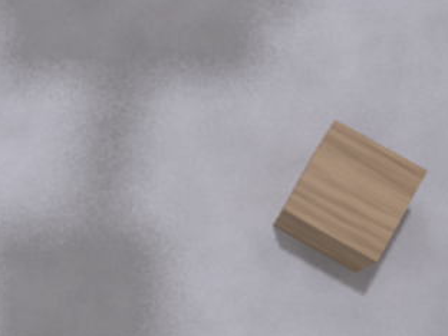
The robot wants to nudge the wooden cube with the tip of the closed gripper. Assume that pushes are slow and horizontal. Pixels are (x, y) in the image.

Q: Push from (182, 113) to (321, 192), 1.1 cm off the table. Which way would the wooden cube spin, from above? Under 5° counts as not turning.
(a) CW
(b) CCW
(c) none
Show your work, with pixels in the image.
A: In the image, it goes mostly right.
The center of mass is at (345, 199). Projected to the push's height, it's at (342, 202).
The push's line passes through the center of mass.
Pushing right, through the center of mass, slides it with almost no turn.
Answer: c
